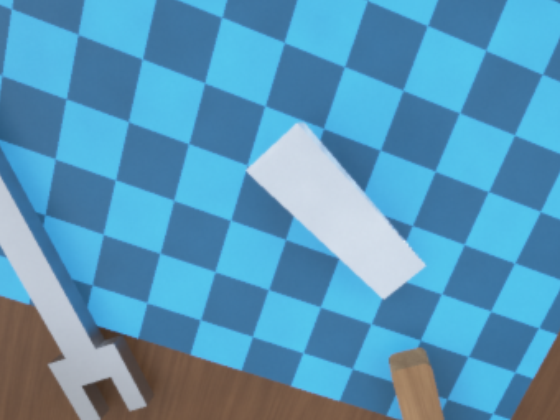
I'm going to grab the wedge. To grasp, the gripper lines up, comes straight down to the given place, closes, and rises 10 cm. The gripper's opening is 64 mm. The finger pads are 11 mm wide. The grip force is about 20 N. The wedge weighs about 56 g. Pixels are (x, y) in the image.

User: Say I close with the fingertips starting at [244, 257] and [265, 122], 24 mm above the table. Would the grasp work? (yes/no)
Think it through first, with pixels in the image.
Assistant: Way in: clear.
The fingers overlap it by 15 mm from their tips.
They meet a corner or a slope.
That's too steep for friction to hold.
Answer: no
